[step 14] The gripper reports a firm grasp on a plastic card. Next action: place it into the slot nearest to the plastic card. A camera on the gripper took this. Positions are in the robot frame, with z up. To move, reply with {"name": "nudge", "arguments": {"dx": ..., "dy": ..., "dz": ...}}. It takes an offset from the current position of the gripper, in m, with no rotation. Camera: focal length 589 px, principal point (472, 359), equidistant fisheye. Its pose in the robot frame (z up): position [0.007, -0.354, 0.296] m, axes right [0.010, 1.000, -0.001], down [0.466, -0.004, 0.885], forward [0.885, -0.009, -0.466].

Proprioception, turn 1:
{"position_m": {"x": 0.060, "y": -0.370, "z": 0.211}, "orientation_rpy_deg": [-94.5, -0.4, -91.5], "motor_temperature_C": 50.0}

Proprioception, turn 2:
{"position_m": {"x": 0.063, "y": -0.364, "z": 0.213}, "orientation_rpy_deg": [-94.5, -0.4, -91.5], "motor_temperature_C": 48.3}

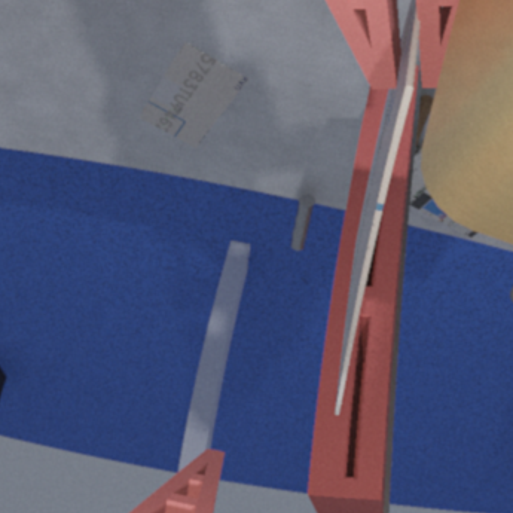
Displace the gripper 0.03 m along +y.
{"name": "nudge", "arguments": {"dx": 0.000, "dy": 0.030, "dz": 0.000}}

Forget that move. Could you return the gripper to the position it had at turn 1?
{"name": "nudge", "arguments": {"dx": -0.003, "dy": -0.006, "dz": -0.002}}
